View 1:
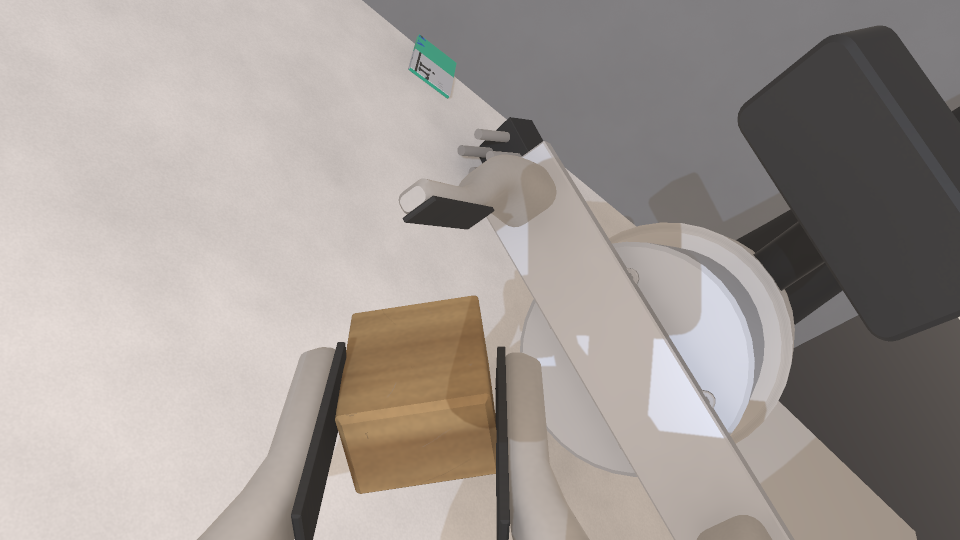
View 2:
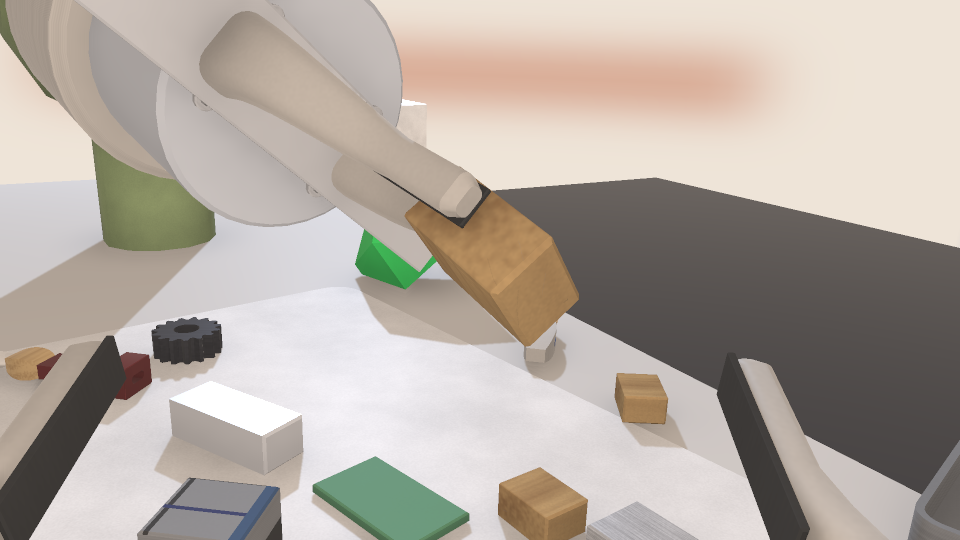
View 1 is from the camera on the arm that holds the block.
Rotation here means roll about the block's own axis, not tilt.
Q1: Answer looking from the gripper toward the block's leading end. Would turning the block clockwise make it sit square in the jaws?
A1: yes
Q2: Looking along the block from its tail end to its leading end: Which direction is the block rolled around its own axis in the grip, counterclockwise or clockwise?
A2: counterclockwise
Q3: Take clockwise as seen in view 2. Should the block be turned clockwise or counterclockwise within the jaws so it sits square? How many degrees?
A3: counterclockwise, 9 deg
